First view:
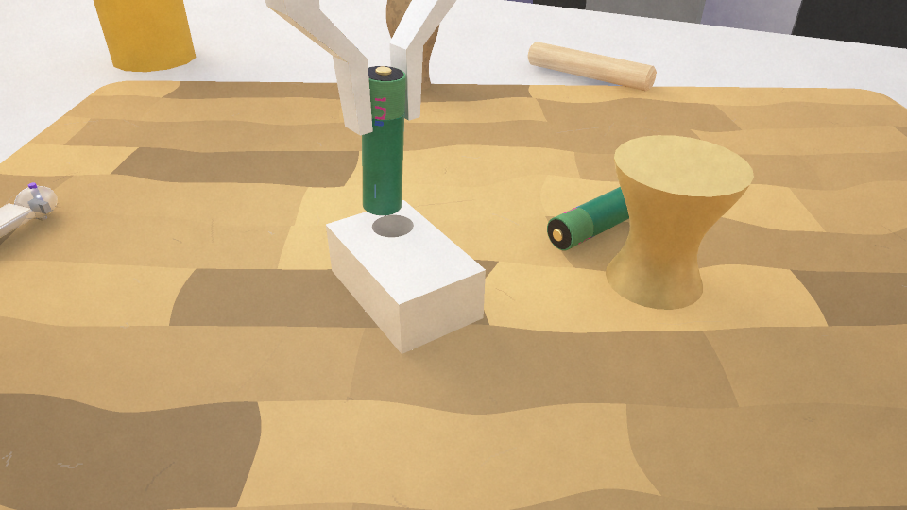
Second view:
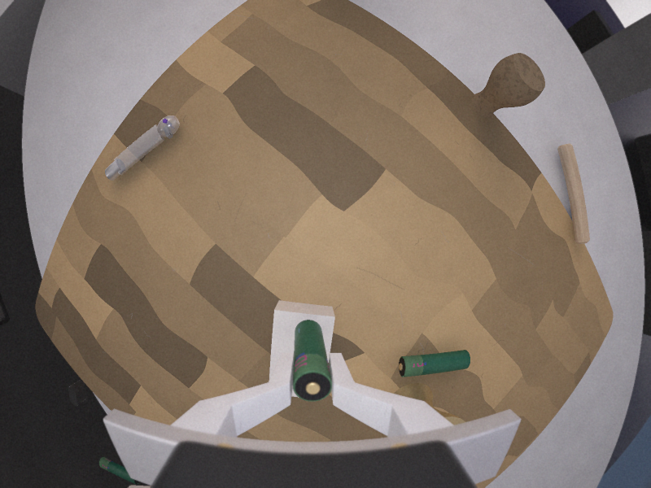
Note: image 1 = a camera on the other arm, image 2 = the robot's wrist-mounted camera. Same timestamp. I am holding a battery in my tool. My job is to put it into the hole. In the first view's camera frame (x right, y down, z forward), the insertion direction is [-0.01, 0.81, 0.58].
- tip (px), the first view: [382, 205]
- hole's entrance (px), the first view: [392, 225]
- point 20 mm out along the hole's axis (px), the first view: [390, 177]
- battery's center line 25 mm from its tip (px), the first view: [382, 144]
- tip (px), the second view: [308, 331]
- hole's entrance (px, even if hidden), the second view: [308, 338]
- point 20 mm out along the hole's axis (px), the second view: [308, 353]
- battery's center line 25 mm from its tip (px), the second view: [310, 354]
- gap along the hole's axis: 5.7 mm
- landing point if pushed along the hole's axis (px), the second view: [308, 328]
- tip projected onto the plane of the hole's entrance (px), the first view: [383, 219]
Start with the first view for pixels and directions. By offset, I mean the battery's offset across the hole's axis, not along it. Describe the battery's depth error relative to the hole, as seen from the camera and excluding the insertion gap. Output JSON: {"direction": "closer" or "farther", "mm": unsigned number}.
{"direction": "farther", "mm": 5.0}
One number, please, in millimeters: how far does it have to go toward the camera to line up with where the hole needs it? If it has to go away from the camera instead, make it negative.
+5.0 mm
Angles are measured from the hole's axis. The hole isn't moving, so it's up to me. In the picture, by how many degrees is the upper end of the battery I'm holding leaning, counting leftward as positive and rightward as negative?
-4°
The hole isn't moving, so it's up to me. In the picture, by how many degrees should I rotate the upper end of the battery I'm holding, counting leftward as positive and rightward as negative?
4°
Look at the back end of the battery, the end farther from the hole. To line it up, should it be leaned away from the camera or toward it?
Away
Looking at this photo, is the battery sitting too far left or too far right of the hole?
It's sitting too far left.
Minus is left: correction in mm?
3.5 mm
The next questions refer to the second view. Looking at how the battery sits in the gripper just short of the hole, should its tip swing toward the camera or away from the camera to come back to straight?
Its tip should swing 3° away from the camera.
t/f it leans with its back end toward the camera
false
